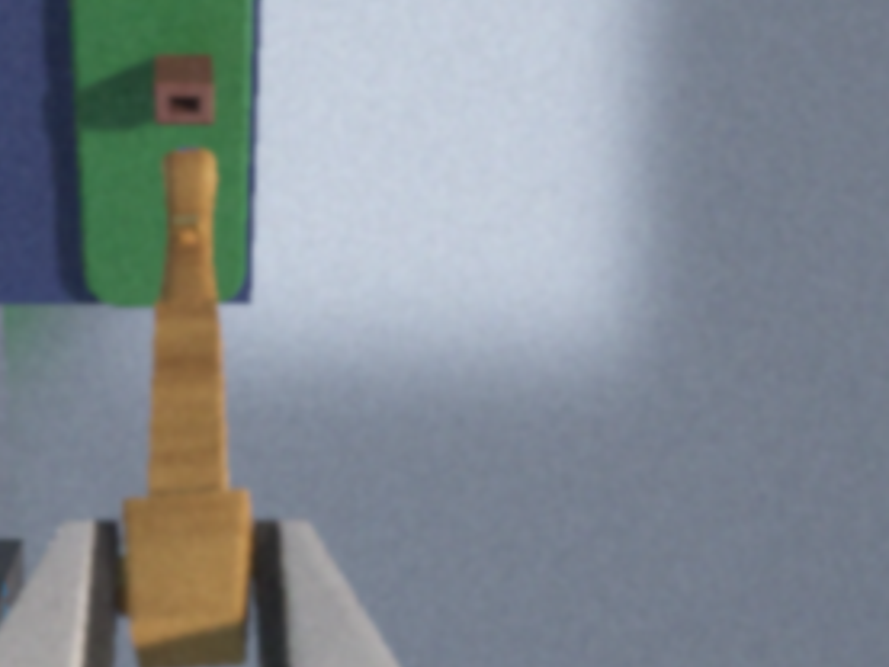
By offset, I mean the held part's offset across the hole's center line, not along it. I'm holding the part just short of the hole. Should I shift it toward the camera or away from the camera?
I should shift it toward the camera.

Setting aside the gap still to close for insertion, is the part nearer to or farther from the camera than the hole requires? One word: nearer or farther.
farther

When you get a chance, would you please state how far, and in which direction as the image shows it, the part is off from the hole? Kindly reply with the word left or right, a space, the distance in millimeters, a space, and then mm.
right 0.7 mm

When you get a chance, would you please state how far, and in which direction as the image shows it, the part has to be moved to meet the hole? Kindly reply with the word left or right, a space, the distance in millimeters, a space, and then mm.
left 0.7 mm

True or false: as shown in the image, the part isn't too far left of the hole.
True
